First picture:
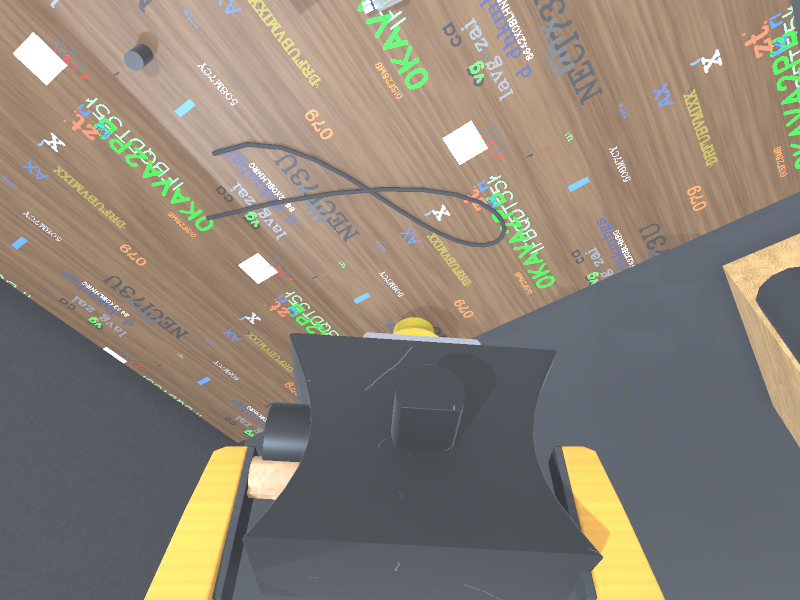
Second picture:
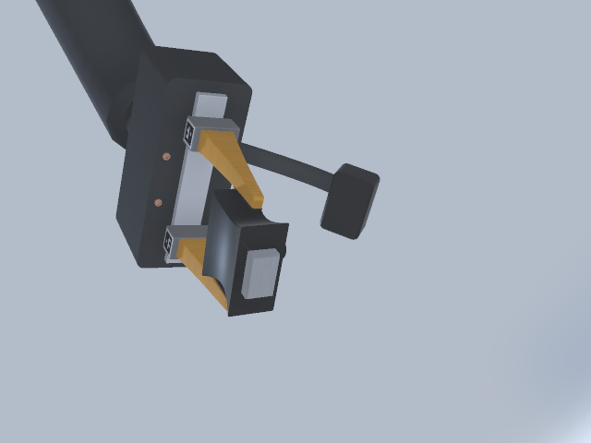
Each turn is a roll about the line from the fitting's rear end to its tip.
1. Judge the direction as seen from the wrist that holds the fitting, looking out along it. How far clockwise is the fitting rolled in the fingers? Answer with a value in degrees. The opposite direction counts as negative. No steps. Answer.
4
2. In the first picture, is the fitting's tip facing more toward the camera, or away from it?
away
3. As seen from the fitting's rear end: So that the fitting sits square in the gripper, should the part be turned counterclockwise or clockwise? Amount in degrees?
counterclockwise, 4°
